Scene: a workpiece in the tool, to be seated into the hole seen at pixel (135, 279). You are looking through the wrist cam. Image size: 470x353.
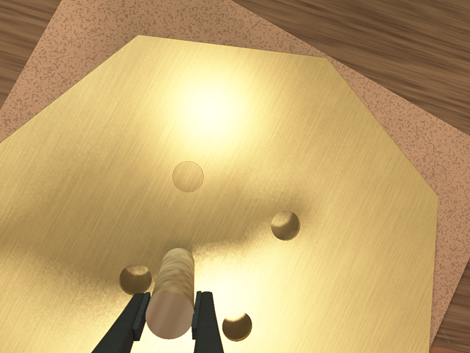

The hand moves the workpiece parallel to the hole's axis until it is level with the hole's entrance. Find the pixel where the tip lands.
[178, 258]
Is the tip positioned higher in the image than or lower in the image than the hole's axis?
Higher
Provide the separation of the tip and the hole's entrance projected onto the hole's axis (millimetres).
9.2 mm
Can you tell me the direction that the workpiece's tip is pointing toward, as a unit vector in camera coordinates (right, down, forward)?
[-0.11, -0.03, 0.99]
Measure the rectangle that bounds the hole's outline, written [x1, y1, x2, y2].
[119, 263, 151, 295]
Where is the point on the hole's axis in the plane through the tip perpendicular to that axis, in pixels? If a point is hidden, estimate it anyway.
[132, 286]
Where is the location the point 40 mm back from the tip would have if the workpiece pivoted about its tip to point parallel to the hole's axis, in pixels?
[176, 297]
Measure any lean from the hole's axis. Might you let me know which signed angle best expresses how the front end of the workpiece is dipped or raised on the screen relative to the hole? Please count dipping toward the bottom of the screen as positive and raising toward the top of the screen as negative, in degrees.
-3°
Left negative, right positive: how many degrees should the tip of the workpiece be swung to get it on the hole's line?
-2°
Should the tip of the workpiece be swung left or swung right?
It should be swung left.
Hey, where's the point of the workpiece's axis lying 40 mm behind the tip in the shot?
[171, 304]
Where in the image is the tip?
[178, 264]
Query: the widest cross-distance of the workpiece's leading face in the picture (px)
33 px
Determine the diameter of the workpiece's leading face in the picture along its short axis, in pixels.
31 px
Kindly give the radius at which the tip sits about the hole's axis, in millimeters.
18.5 mm
